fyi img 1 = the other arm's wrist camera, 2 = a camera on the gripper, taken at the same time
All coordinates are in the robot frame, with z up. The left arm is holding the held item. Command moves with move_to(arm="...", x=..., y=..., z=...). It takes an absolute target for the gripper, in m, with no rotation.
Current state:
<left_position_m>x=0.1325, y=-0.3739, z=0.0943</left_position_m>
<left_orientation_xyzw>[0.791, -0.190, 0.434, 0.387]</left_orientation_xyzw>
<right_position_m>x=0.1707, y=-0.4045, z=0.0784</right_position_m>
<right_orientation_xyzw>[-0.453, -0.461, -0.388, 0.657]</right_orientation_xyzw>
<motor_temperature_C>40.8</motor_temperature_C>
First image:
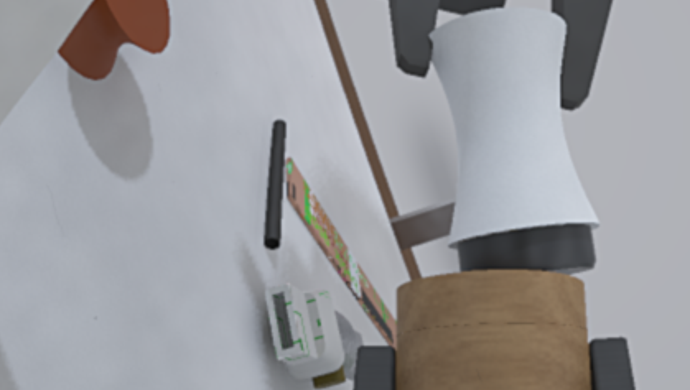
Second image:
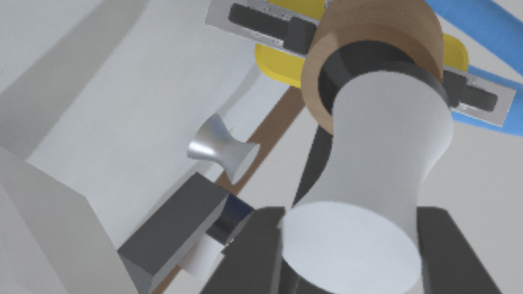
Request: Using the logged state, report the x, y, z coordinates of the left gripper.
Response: x=0.1325, y=-0.3739, z=0.0943
